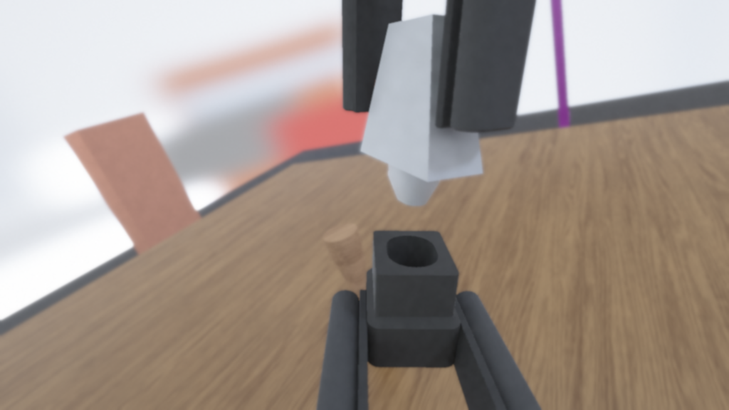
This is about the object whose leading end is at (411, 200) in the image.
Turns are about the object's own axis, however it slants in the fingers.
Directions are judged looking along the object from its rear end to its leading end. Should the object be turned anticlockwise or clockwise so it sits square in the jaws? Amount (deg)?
Anticlockwise, 7 degrees
